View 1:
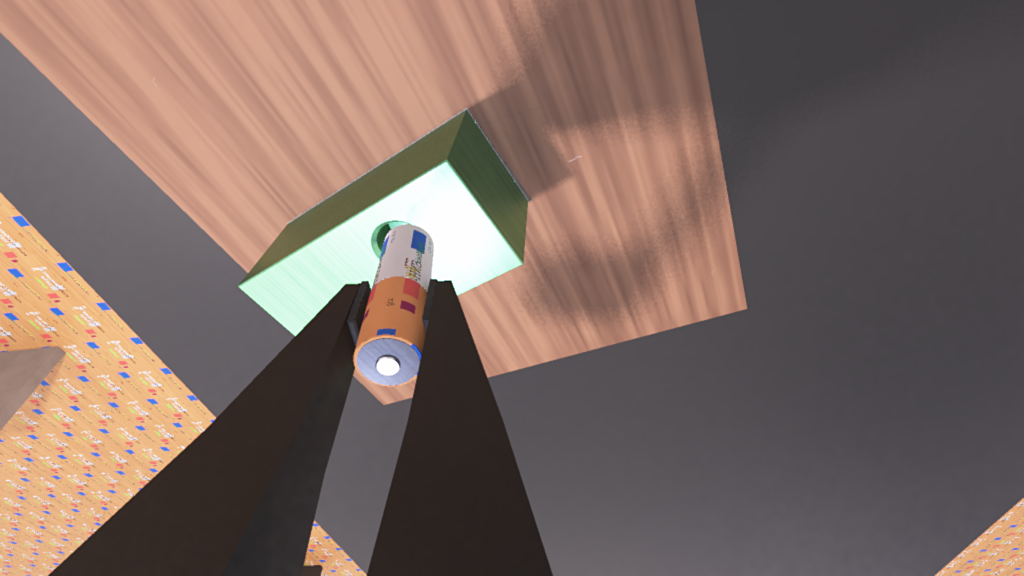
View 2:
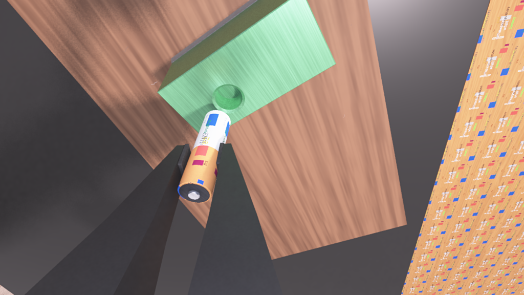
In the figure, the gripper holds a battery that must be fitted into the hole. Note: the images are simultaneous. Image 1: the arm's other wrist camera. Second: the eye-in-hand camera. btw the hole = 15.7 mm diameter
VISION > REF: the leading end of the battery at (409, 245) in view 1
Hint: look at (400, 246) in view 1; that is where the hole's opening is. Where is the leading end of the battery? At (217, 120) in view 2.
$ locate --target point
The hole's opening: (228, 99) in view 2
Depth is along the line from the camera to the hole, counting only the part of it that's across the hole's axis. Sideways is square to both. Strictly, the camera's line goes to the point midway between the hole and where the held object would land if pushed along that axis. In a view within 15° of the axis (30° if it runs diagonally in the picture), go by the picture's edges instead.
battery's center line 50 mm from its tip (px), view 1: (388, 362)
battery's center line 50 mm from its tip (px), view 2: (194, 193)
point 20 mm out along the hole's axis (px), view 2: (227, 118)
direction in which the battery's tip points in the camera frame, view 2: [0.07, -0.69, 0.72]
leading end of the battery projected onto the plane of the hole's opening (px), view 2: (219, 110)
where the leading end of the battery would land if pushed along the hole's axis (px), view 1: (417, 227)

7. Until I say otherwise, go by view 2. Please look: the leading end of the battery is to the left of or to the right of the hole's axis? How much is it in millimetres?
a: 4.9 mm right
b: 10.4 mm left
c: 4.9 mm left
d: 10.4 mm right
c

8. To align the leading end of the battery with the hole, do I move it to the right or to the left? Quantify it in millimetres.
right, 4.9 mm

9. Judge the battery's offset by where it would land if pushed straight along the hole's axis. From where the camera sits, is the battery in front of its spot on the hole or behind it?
behind

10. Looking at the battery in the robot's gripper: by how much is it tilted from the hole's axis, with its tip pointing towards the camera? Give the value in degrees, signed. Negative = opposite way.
+5

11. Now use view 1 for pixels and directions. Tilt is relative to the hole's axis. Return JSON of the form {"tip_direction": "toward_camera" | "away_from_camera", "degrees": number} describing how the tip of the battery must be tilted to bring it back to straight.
{"tip_direction": "toward_camera", "degrees": 7}

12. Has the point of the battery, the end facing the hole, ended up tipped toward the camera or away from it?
Away from it
